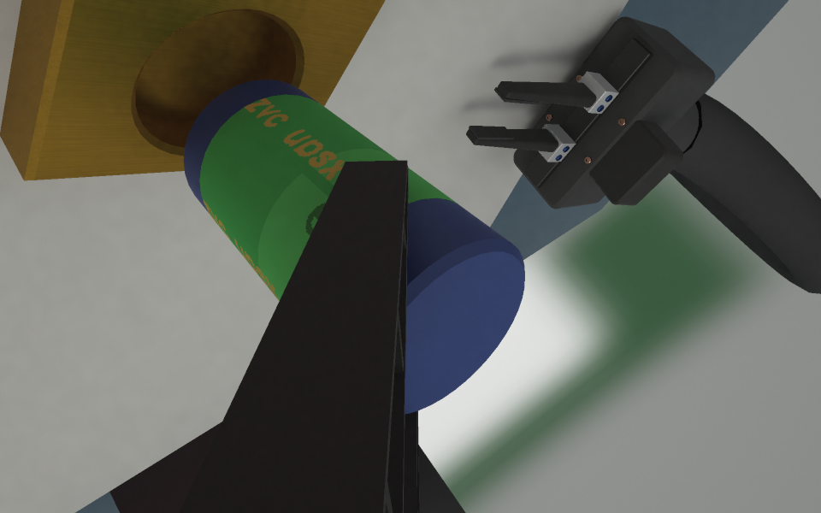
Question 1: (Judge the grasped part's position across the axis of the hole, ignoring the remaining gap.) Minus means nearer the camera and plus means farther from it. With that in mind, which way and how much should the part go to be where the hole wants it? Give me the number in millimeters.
-16.7 mm
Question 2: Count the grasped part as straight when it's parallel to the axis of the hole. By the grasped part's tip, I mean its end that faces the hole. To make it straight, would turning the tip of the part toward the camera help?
Yes
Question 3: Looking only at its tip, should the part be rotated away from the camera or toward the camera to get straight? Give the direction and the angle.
Toward the camera, 21°
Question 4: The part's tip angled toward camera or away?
away
